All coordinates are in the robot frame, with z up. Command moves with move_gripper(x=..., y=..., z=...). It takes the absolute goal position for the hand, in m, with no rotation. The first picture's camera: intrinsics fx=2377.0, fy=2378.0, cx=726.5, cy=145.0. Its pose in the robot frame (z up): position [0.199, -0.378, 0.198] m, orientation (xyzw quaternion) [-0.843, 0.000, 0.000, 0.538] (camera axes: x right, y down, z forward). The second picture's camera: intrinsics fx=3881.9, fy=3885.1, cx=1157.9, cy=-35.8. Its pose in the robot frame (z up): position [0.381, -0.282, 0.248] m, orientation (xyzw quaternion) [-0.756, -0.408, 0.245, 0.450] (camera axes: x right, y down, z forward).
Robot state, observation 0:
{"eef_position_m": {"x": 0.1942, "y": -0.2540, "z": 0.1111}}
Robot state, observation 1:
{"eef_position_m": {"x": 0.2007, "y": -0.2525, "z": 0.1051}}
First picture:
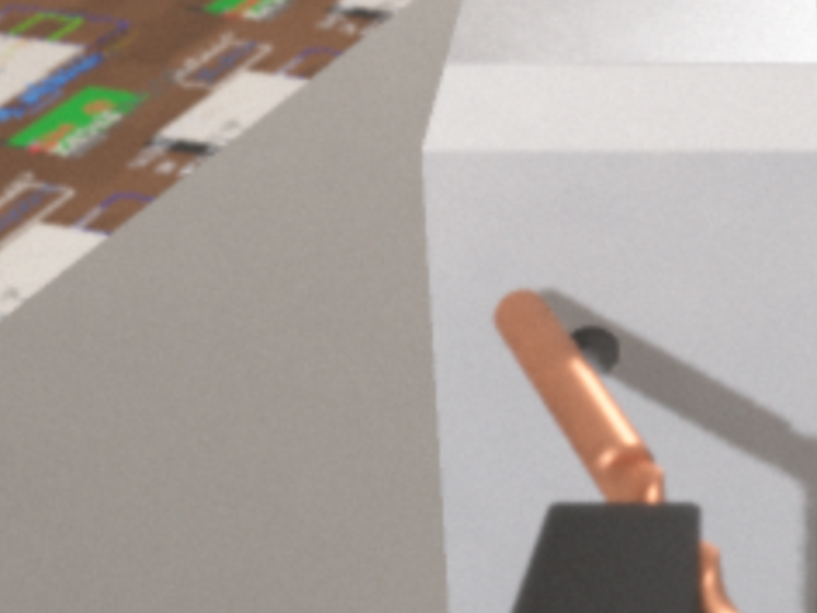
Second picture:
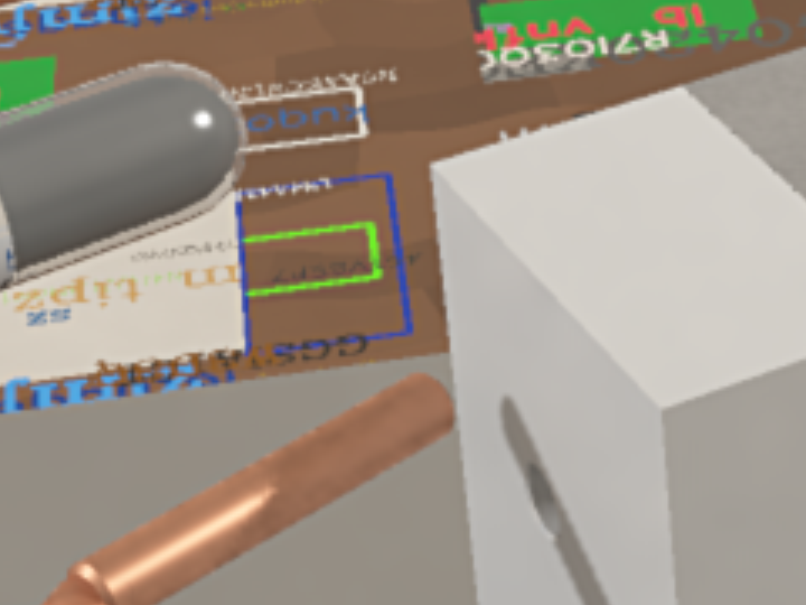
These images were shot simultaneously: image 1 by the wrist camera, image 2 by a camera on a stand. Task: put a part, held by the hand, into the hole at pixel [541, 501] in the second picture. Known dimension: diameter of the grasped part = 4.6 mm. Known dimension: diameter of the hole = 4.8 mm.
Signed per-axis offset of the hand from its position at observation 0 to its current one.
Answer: {"x": 0.0065, "y": 0.0015, "z": -0.0060}

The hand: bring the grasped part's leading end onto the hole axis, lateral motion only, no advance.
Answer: move_gripper(x=0.2062, y=-0.2525, z=0.0988)
